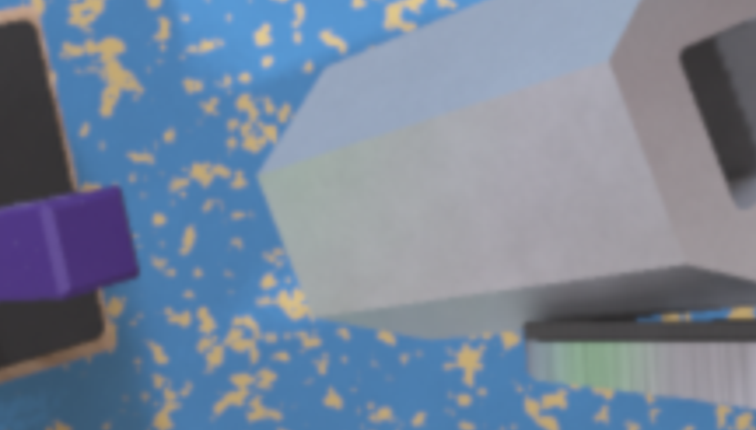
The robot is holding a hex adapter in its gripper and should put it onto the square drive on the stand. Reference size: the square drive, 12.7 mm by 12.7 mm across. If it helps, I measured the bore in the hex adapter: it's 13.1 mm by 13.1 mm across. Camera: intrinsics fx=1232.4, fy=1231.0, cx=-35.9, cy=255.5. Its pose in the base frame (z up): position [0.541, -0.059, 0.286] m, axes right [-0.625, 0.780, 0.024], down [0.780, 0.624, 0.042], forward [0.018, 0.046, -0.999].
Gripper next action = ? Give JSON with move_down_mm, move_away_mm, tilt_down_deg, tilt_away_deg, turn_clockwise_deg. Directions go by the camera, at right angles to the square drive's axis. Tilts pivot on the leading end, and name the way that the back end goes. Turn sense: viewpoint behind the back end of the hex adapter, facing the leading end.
{"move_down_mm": 0.1, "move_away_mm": -14.5, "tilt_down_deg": 5, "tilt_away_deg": 1, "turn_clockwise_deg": 7}

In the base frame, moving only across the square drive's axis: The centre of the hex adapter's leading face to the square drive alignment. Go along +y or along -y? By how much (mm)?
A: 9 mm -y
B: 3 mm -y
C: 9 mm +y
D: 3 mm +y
A

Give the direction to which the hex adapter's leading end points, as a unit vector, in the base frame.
[0.36, -0.17, -0.91]

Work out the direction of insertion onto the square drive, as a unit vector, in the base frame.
[0.32, -0.25, -0.92]

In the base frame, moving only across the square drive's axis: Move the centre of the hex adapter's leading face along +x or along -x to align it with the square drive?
+x

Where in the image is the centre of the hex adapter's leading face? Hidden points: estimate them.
[376, 204]

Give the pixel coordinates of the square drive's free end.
[95, 240]

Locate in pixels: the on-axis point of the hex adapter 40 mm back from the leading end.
[728, 115]

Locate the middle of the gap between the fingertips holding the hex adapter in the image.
[535, 166]

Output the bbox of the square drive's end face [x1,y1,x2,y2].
[51, 192, 138, 290]

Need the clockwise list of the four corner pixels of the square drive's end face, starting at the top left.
[51, 209], [120, 192], [138, 271], [69, 290]

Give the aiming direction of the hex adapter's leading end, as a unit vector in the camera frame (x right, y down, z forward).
[-0.39, 0.14, 0.91]

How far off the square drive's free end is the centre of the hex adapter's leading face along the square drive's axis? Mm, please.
35 mm

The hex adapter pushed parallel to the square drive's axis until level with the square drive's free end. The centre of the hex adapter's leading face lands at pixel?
[188, 228]

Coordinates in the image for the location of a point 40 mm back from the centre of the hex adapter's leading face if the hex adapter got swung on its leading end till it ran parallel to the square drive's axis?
[742, 158]
